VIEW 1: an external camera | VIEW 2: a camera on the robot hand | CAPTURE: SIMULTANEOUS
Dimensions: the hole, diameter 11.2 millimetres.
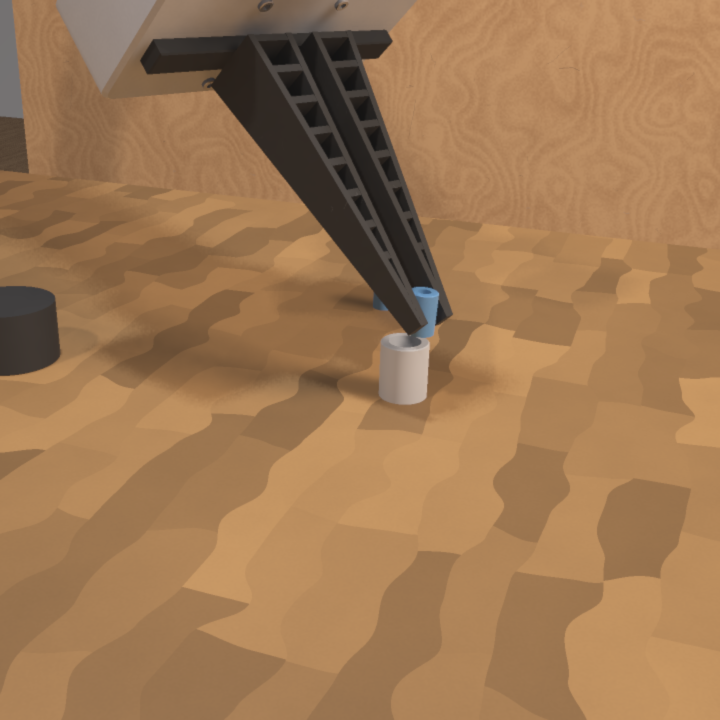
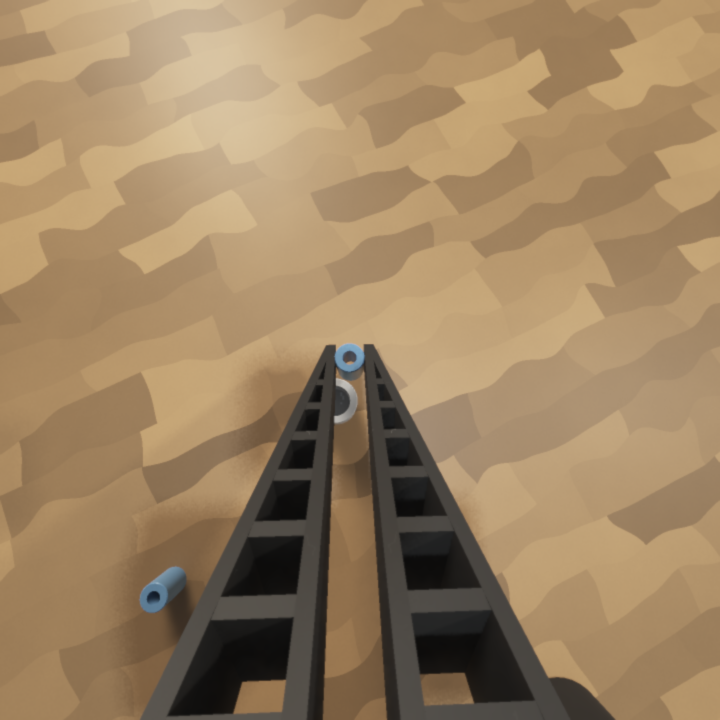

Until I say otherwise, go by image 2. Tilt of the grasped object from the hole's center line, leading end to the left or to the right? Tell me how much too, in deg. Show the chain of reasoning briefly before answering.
Leading end at (350, 367)
10 mm back along its center line: (349, 360)
If it were straight, that would be at (350, 362)
The difference has a component of 1.1 px to the left
At about 3.1 px/mm, that's 1.1 / 3.1 = 0.4 mm
Its back end leans asin(0.4 / 10) = 2° that way, so its leading end points to the right
Final answer: Right, 2°
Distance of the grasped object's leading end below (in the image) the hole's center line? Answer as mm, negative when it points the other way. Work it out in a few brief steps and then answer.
Leading end at (350, 367), hole at (335, 400)
Gap along the axis ≈ 7.8 mm
Pushed straight in, it lands at (350, 371)
Its miss has a component of 29.4 px toward the top of the picture
Scale that way ≈ 2.69 px/mm
Offset = 29.4 / 2.69 = 10.9 mm
Final answer: -10.9
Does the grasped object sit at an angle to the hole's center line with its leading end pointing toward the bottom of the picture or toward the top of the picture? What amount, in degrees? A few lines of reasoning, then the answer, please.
Leading end at (350, 367)
10 mm back along its center line: (349, 360)
If it were straight, that would be at (350, 362)
The difference has a component of 1.5 px toward the top of the picture
At about 3.04 px/mm, that's 1.5 / 3.04 = 0.5 mm
Its back end leans asin(0.5 / 10) = 3° that way, so its leading end points toward the bottom of the picture
Final answer: Down, 3°
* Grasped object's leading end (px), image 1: (419, 332)
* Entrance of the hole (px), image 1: (405, 341)
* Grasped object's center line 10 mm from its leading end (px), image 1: (423, 303)
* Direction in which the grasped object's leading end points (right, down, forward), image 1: [-0.09, 0.91, 0.40]
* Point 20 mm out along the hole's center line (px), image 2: (332, 395)
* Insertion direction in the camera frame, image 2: [-0.04, 0.20, 0.98]
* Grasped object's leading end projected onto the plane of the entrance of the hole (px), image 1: (418, 354)
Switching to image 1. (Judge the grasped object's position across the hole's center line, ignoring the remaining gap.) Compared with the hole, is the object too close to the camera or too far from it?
Too close
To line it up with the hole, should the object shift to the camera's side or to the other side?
the other side
